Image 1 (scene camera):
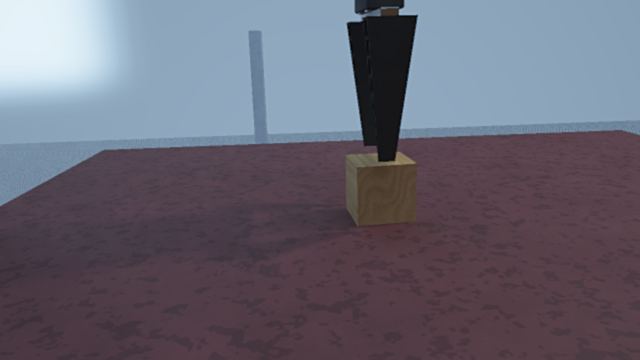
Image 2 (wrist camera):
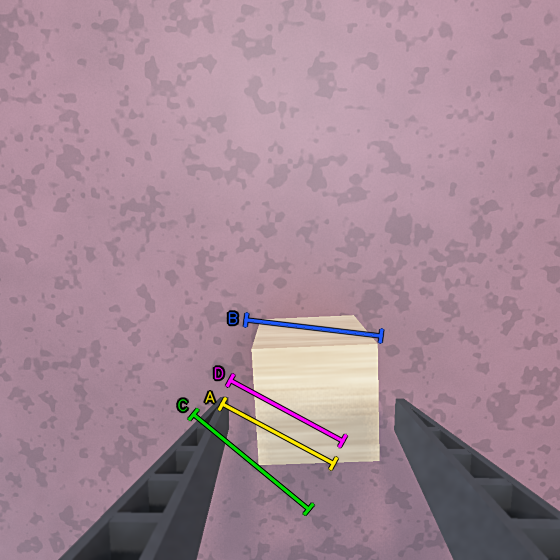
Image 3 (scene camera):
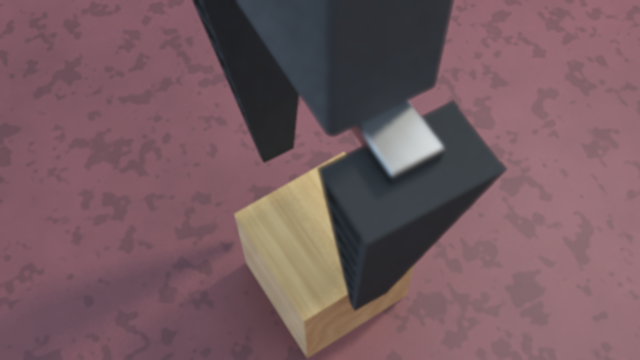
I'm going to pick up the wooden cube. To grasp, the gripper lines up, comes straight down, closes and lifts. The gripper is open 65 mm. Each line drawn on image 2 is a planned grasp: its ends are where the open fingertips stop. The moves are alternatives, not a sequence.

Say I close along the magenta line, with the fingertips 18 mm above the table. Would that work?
No

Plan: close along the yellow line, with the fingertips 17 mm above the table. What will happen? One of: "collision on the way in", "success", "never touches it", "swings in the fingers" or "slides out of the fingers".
slides out of the fingers

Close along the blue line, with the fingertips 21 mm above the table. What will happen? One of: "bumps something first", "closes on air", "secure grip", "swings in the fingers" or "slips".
secure grip
